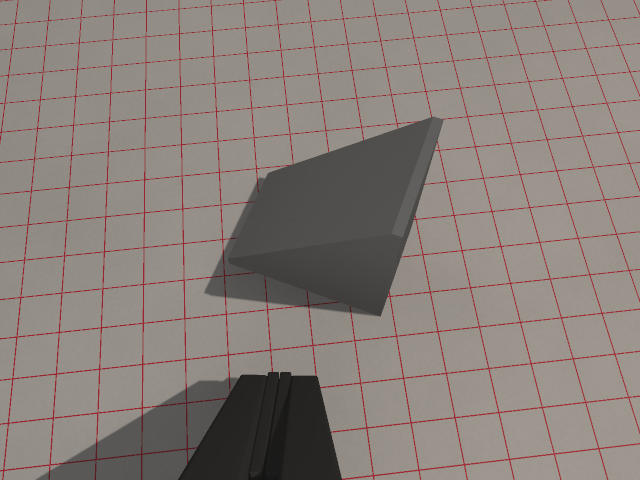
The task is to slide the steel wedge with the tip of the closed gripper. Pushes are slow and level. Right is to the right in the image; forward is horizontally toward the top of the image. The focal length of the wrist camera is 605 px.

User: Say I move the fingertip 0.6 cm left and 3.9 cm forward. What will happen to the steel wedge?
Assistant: It slides, and turns clockwise by about 35° (seen from above).

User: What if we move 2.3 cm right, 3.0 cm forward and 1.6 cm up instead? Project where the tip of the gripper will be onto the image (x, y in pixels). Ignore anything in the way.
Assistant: (388, 244)
